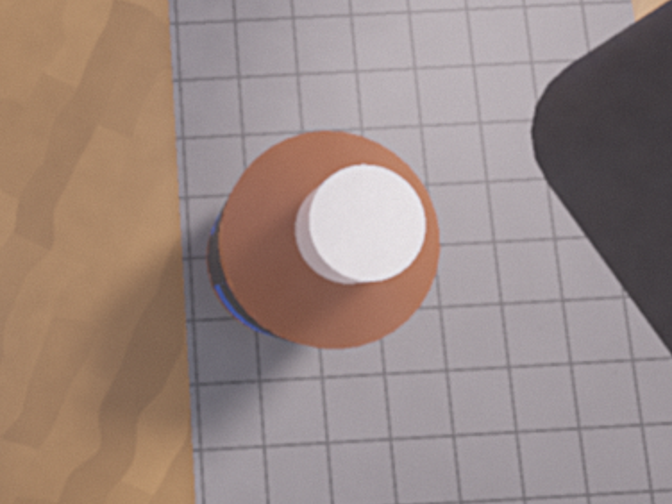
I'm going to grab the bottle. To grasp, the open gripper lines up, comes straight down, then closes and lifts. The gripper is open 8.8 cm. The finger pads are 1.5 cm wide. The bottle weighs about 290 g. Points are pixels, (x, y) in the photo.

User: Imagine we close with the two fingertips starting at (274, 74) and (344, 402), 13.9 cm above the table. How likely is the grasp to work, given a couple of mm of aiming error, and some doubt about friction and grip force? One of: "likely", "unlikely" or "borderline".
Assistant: borderline
